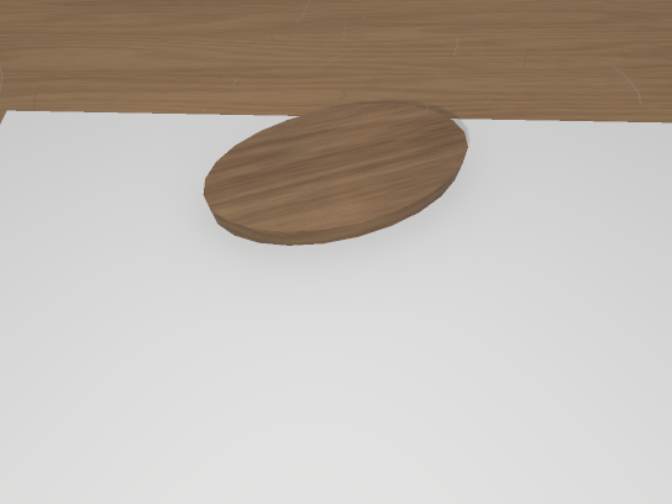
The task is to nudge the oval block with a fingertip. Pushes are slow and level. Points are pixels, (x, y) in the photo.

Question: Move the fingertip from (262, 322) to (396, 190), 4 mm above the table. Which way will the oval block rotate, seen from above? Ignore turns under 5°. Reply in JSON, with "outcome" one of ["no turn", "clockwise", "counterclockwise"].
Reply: {"outcome": "counterclockwise"}
